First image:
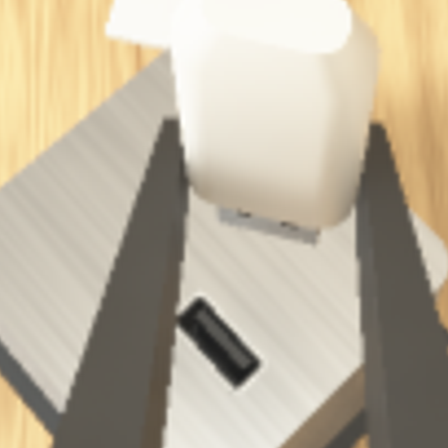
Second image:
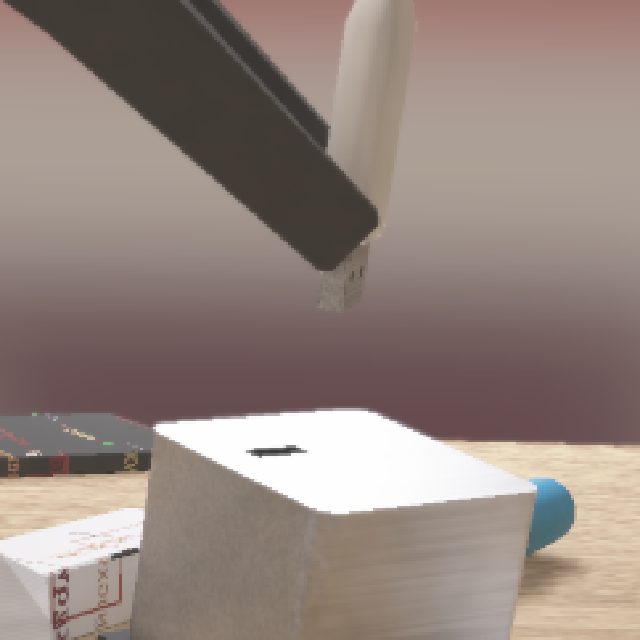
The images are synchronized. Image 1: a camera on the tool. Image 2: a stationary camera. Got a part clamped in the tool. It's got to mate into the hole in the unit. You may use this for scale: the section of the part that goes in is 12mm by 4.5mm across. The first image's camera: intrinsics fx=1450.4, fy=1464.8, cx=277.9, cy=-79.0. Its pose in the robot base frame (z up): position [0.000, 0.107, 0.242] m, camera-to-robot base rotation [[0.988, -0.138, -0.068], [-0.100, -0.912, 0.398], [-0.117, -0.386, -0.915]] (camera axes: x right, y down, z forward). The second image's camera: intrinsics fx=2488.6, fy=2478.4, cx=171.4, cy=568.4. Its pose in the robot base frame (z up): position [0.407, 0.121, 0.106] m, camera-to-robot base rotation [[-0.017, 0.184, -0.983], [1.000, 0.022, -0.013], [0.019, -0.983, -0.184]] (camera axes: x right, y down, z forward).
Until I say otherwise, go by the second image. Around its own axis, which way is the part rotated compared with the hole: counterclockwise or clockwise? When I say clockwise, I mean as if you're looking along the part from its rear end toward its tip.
counterclockwise
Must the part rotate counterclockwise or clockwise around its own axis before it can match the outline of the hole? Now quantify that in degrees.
clockwise, 33 deg
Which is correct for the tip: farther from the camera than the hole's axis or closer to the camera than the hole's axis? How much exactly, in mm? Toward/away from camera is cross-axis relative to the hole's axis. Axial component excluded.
closer, 7.0 mm
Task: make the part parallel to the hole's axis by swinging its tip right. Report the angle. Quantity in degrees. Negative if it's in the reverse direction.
0
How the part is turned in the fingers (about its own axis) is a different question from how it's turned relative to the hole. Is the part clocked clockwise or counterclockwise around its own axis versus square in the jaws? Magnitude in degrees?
clockwise, 12 deg
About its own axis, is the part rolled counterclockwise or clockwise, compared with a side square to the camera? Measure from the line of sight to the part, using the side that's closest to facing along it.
clockwise
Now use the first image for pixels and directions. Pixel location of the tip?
[271, 216]
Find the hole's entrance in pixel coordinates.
[218, 342]
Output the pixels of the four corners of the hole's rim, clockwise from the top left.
[172, 320], [200, 294], [264, 364], [236, 391]
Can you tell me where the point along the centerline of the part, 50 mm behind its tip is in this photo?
[275, 29]
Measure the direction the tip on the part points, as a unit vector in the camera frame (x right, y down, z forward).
[-0.01, 0.50, 0.87]
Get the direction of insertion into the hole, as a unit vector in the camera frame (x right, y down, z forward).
[-0.01, 0.50, 0.87]
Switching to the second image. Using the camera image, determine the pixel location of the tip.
[339, 304]
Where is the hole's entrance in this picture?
[276, 451]
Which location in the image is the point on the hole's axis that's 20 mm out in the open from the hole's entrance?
[292, 342]
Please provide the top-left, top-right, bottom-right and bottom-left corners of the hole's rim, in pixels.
[240, 449], [295, 445], [312, 453], [257, 458]
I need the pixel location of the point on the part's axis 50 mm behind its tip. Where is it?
[383, 7]
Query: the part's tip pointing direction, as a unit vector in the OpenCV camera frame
[-0.12, 0.94, 0.32]
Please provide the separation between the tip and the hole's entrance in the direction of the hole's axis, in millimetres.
29.3 mm
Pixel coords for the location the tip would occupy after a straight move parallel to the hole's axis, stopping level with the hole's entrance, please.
[314, 468]
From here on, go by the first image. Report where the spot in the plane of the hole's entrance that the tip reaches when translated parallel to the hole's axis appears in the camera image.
[269, 287]
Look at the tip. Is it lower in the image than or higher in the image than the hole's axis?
higher
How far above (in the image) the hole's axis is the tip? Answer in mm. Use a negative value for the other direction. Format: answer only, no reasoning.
7.2
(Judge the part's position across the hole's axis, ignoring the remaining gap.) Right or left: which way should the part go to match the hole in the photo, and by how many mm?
Left, 6.8 mm
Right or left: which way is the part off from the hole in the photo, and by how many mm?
Right, 6.8 mm
